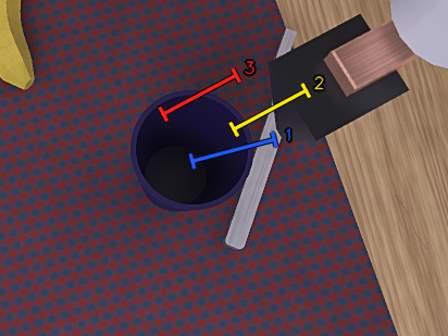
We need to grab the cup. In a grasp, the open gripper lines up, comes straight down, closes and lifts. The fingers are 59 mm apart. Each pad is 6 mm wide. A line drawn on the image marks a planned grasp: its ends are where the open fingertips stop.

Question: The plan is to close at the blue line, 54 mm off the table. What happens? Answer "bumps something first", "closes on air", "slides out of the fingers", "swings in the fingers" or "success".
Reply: success
